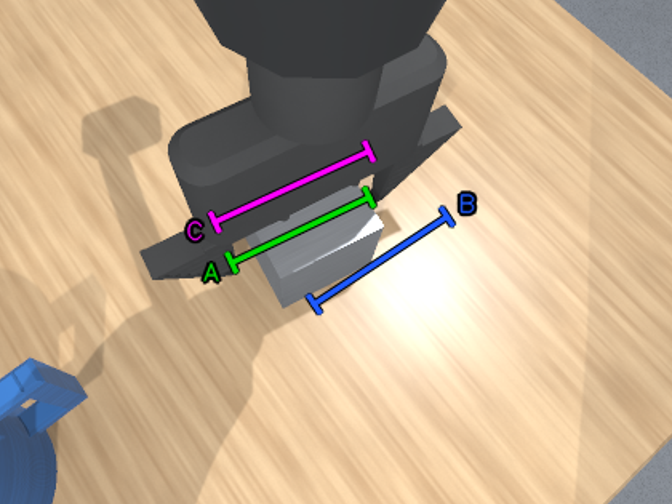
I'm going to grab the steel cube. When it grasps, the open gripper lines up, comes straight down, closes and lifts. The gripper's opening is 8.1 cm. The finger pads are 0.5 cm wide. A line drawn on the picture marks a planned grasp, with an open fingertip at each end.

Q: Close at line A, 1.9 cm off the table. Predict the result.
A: It's held firmly, and lifts cleanly.
